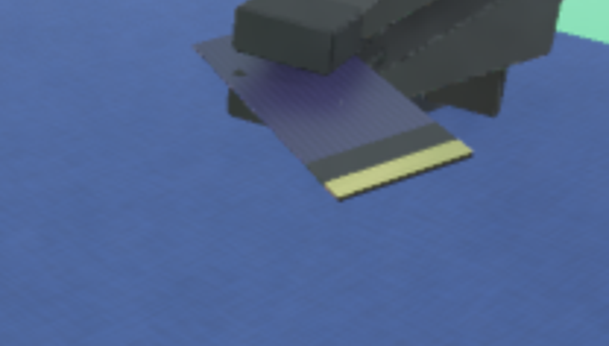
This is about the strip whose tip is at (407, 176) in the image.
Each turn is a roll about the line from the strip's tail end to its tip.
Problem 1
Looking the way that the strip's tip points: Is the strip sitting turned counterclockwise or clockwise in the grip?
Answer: Clockwise

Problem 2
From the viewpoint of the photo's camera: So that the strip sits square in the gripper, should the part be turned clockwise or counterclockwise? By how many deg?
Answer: Clockwise, 12.7 deg

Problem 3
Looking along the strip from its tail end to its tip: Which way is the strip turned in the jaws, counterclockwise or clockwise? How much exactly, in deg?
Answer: Clockwise, 12.7 deg

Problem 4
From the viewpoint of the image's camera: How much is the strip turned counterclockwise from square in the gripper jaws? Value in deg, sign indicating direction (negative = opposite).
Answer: 12.7
